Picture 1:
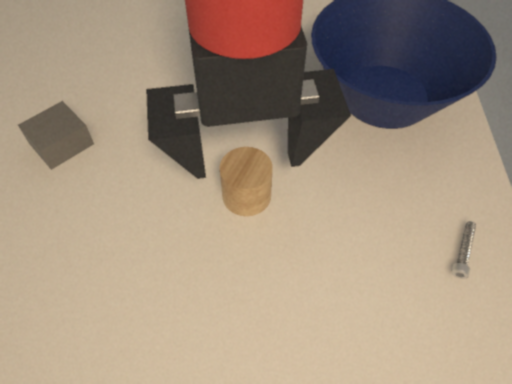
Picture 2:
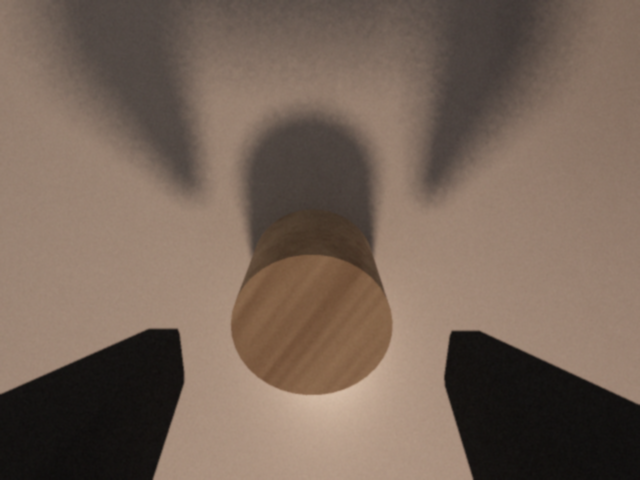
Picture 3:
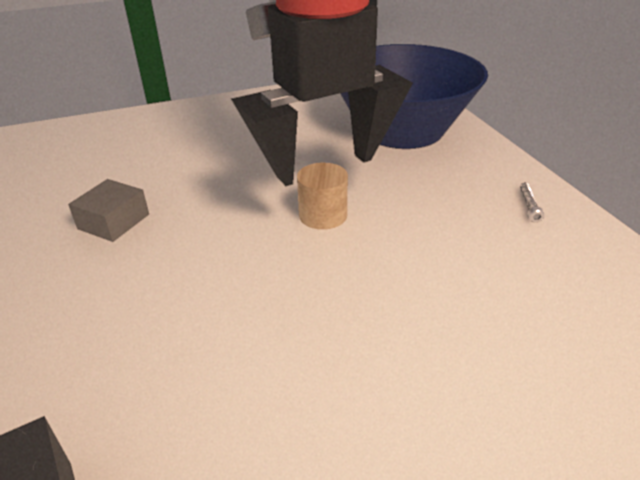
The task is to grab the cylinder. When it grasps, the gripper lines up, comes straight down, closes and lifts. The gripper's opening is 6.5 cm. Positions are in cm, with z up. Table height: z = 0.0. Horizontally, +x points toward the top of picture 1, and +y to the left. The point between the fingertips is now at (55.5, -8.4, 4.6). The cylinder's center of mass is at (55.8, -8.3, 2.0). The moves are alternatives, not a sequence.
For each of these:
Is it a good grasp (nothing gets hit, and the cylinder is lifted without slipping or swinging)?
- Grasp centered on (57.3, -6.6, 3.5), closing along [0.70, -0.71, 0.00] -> No
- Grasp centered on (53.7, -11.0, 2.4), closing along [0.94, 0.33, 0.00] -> No
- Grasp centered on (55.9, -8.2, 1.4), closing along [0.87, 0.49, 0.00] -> Yes
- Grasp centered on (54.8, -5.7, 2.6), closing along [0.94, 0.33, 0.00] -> No
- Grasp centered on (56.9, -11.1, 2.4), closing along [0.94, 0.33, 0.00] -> No
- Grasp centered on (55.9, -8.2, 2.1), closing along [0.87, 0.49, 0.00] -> Yes
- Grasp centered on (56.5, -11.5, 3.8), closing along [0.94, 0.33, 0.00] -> No
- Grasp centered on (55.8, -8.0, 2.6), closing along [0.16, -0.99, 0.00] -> Yes
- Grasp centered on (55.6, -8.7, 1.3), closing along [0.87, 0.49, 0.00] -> Yes
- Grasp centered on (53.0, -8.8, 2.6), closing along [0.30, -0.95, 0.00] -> No
